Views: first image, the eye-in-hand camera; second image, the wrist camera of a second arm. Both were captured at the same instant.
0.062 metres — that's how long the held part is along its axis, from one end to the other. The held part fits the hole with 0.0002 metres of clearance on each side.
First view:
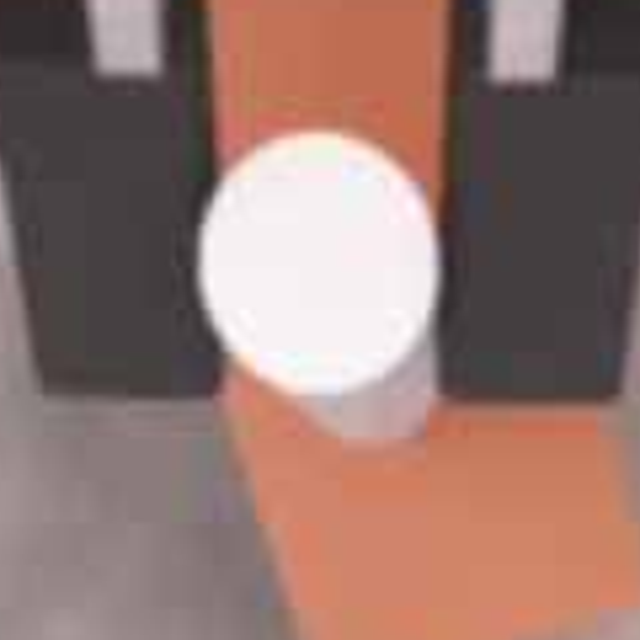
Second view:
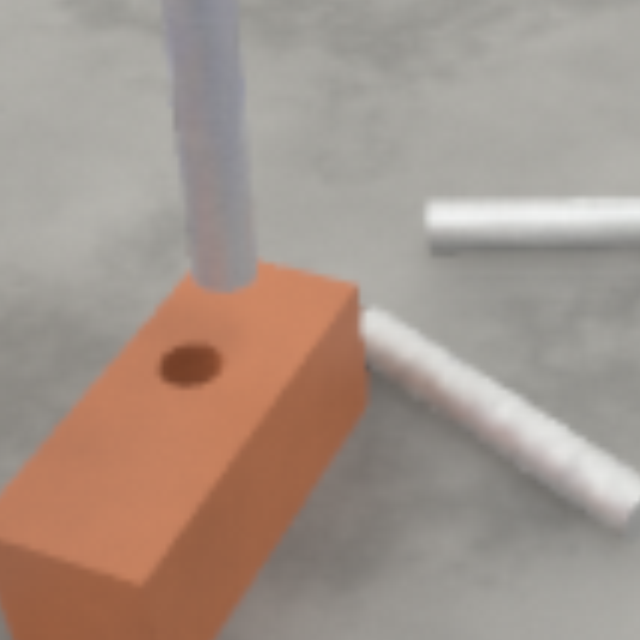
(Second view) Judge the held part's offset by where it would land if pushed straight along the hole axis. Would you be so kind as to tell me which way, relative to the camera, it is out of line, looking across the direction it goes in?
Away from the camera

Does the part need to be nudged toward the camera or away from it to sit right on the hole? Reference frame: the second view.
Toward it

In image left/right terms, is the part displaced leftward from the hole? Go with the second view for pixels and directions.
No

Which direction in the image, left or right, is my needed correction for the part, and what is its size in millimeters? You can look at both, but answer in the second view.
Left, 7.4 mm

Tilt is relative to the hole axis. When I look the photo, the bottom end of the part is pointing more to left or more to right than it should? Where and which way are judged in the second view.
left

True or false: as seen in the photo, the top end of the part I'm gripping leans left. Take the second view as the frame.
False

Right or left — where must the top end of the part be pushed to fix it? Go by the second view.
It must be pushed to the left.
